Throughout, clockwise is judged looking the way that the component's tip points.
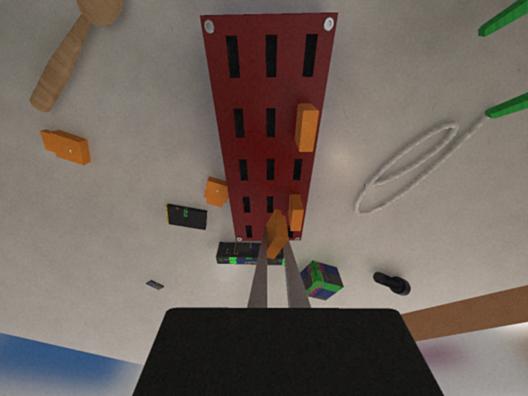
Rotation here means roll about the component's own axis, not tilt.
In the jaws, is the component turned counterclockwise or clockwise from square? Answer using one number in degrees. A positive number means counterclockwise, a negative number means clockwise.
-22

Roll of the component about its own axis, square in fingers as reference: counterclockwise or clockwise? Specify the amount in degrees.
22° clockwise

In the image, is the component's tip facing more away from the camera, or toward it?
away
